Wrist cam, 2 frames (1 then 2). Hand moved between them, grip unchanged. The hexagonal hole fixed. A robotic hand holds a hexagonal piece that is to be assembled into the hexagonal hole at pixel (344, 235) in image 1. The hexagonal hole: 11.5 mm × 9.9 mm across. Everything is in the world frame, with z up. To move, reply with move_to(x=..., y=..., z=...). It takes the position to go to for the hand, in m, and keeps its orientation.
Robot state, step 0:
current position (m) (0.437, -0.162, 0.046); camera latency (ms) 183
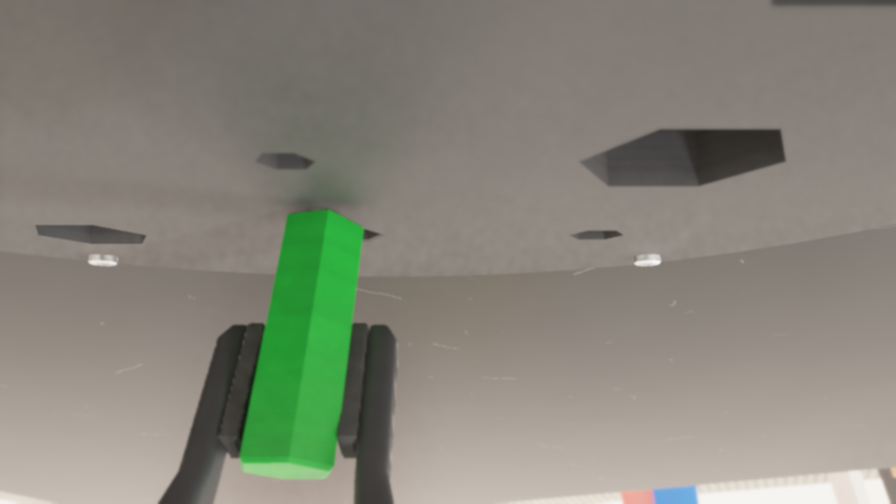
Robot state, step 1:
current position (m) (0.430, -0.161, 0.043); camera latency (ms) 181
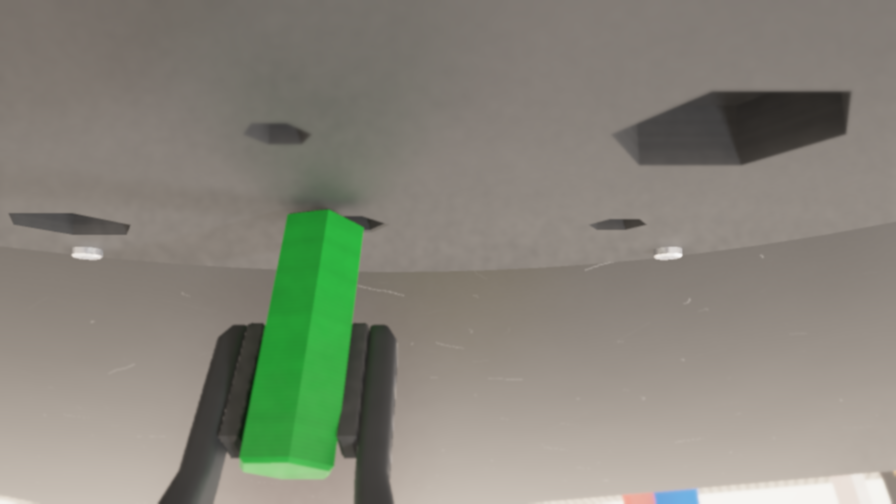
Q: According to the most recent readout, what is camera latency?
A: 181 ms

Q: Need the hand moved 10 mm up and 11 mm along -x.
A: move_to(x=0.419, y=-0.161, z=0.053)
